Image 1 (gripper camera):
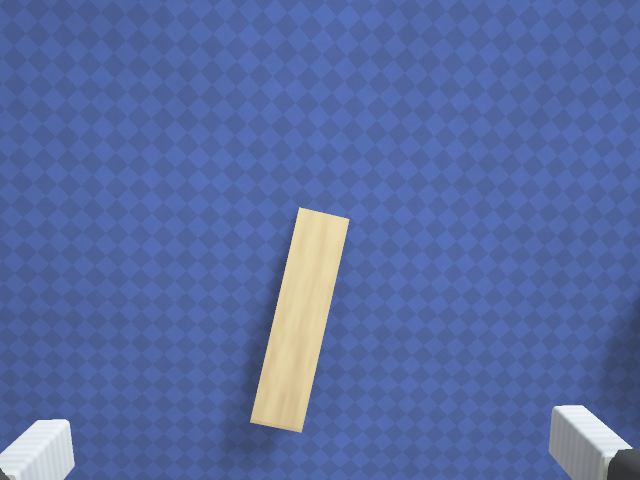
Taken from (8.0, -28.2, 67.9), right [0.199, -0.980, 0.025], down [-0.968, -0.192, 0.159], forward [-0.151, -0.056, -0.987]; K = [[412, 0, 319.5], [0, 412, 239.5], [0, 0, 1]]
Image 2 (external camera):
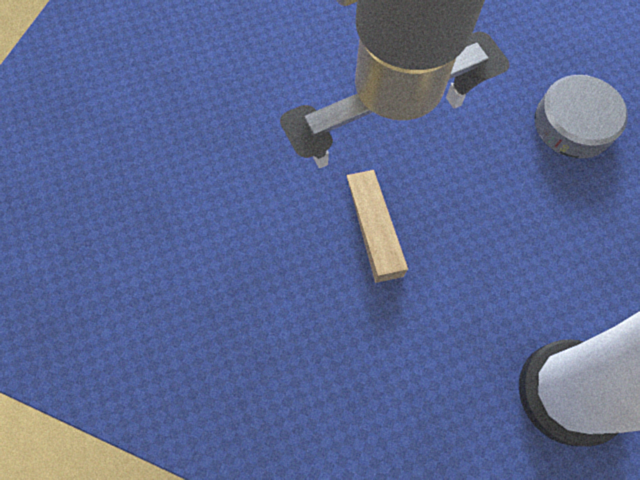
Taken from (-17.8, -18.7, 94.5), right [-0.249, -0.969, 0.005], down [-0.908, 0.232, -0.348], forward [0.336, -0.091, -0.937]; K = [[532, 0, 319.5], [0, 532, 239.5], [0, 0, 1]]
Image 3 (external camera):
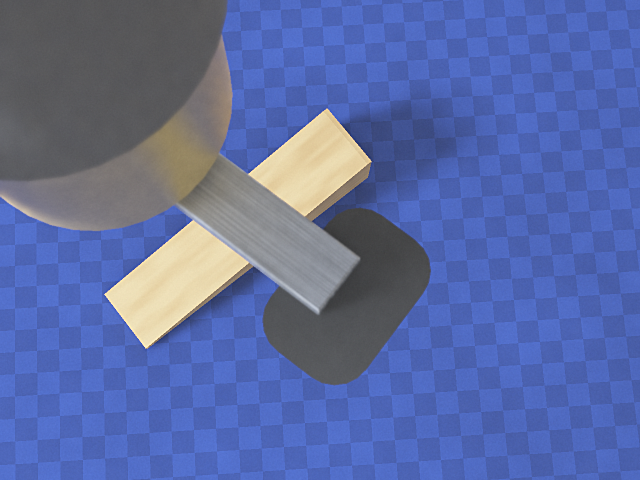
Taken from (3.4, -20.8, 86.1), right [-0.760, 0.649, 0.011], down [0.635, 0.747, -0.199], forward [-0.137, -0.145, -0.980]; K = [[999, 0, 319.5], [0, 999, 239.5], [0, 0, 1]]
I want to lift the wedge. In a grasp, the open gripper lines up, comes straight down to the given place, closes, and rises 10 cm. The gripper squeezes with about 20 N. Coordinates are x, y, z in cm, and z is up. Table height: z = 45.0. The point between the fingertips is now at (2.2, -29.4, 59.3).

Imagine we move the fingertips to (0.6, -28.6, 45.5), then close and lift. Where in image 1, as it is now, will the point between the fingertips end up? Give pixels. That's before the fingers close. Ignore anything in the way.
(291, 305)

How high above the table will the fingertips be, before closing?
0.5 cm

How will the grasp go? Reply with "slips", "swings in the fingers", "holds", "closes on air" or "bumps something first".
holds
